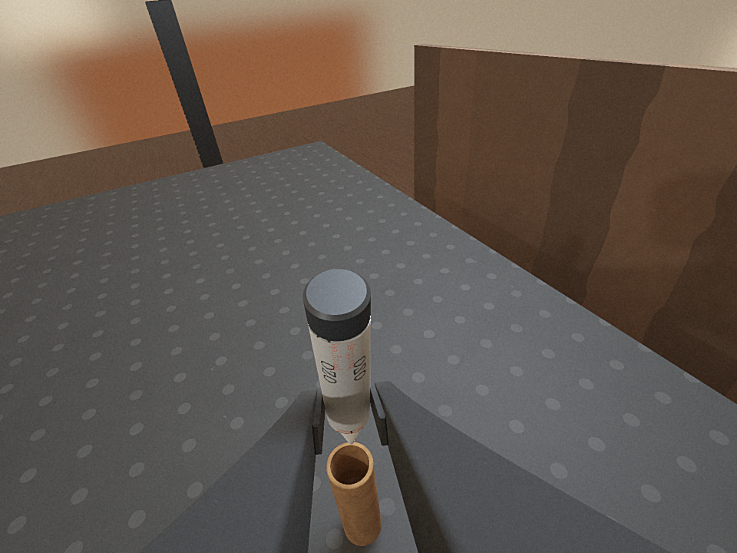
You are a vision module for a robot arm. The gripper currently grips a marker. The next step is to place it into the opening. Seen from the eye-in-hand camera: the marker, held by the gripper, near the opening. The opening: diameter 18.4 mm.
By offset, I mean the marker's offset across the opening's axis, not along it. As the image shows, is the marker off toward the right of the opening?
Yes

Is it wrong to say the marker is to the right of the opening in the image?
No

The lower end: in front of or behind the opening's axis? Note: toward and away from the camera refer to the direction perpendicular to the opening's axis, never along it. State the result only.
behind

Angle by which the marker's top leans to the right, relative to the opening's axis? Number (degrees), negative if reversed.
1.8

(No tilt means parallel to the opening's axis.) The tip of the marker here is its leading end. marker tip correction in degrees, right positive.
1.8

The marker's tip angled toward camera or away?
away

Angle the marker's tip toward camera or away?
toward

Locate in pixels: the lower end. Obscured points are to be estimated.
(351, 442)

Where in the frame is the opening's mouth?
(349, 464)

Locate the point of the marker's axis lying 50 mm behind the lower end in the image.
(346, 392)

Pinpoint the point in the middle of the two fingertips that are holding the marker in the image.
(346, 396)

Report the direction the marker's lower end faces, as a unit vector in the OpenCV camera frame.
[0.01, 0.68, 0.73]

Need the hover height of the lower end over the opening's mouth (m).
0.0138 m

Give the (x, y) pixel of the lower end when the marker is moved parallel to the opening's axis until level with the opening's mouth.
(354, 458)
